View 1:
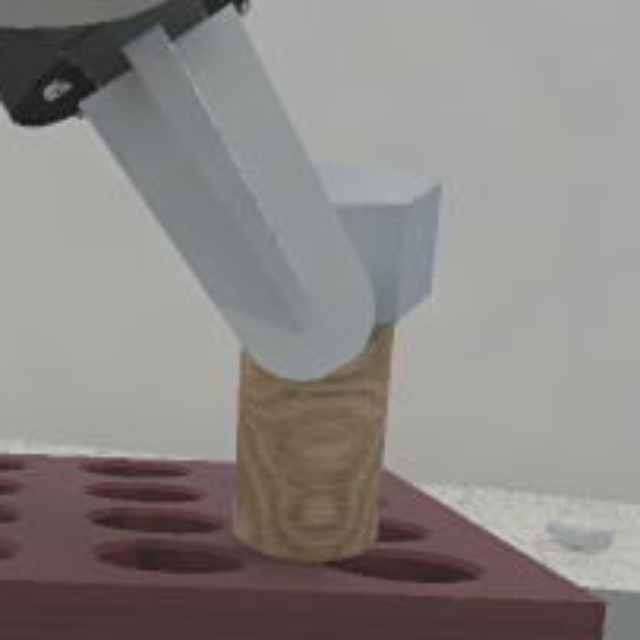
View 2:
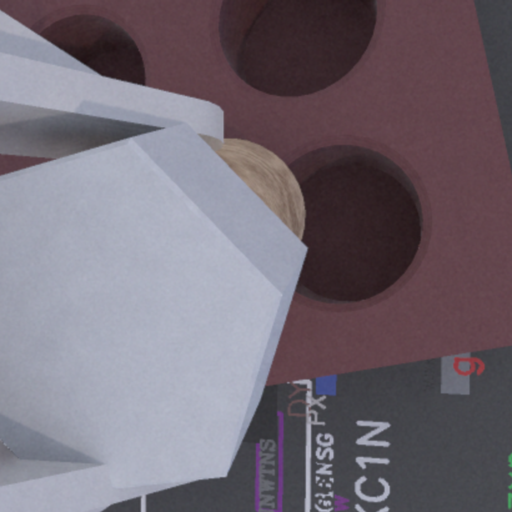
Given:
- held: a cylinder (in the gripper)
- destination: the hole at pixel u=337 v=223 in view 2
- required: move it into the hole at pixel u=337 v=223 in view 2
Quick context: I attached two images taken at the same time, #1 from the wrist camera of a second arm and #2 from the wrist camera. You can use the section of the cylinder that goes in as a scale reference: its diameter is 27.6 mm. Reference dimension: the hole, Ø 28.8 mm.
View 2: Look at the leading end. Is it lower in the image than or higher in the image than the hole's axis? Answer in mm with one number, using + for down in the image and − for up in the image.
-1.5
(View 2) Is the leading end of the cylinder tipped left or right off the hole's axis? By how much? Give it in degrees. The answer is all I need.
0°
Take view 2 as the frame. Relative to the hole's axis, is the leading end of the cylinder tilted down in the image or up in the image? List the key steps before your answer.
Leading end at (227, 215)
50 mm back along its center line: (140, 288)
If it were straight, that would be at (136, 180)
The difference has a component of 107.0 px down in the image
At about 8.29 px/mm, that's 107.0 / 8.29 = 12.9 mm
Its tail end leans asin(12.9 / 50) = 15° that way, so its leading end points up in the image
Answer: up
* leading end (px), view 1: (304, 529)
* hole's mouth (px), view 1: (401, 564)
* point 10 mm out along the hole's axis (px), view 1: (406, 513)
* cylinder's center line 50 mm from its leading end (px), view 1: (320, 278)
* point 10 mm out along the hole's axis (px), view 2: (332, 219)
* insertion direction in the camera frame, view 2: [0.32, -0.02, 0.95]
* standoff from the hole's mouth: 5.1 mm
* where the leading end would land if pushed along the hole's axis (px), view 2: (233, 218)
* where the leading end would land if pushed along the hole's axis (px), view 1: (302, 555)
